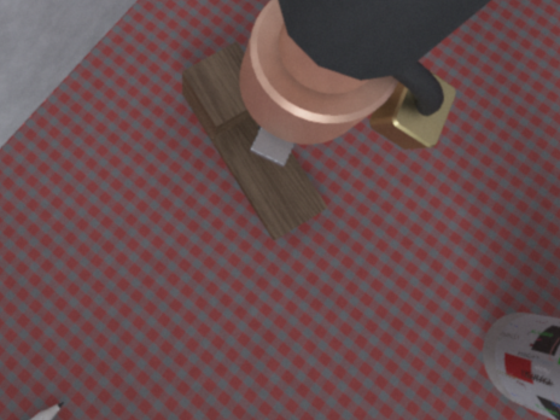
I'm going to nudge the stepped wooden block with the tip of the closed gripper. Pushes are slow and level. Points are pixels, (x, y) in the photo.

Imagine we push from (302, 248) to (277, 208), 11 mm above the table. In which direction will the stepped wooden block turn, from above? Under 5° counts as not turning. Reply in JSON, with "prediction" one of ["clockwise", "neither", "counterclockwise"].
{"prediction": "neither"}
